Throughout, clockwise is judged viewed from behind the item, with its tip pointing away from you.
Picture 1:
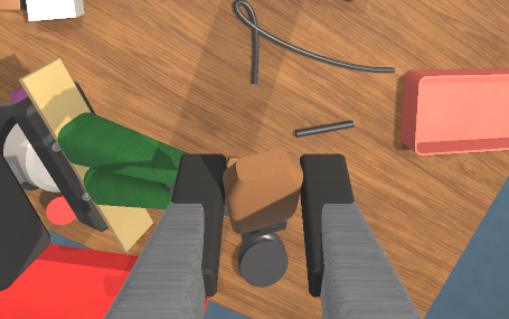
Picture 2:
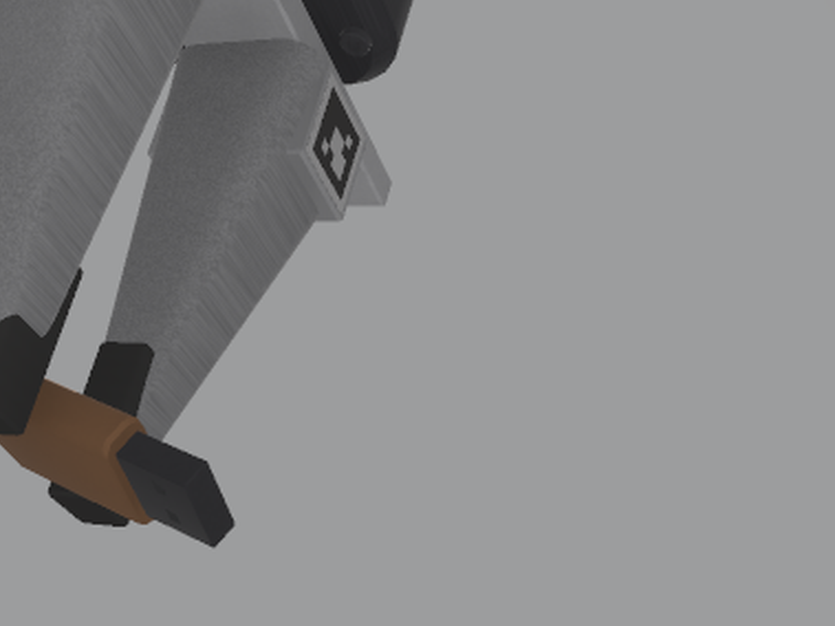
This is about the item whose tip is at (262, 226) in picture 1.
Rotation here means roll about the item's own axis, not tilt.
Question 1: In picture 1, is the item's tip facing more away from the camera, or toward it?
away
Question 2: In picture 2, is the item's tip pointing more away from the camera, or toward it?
toward
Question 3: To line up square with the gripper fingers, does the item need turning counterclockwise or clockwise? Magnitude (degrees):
15° clockwise
